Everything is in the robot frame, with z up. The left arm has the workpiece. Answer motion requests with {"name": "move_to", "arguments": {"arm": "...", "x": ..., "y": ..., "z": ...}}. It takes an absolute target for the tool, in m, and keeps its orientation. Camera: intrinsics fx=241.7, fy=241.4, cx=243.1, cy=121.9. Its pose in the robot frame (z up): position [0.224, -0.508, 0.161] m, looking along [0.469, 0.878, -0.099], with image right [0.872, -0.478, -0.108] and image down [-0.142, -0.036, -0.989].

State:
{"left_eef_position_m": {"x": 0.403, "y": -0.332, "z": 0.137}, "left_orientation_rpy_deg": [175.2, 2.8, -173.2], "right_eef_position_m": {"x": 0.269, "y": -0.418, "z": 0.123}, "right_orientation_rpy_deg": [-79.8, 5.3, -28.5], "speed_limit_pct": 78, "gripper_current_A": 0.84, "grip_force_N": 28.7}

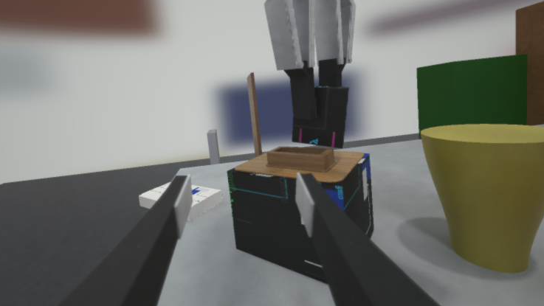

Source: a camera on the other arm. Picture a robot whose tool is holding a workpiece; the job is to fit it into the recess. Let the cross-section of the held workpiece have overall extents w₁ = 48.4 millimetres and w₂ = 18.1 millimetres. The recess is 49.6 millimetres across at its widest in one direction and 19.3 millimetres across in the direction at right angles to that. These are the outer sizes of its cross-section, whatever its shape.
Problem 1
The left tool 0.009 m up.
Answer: {"name": "move_to", "arguments": {"arm": "left", "x": 0.403, "y": -0.332, "z": 0.146}}
